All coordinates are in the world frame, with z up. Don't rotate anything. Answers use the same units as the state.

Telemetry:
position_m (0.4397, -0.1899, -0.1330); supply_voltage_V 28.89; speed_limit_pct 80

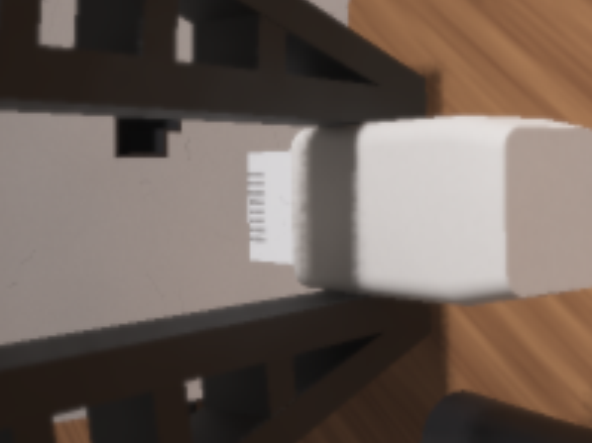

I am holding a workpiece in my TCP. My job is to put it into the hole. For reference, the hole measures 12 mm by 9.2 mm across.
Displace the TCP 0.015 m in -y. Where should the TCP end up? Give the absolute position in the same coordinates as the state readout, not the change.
(0.4397, -0.2049, -0.1330)
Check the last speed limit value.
80%
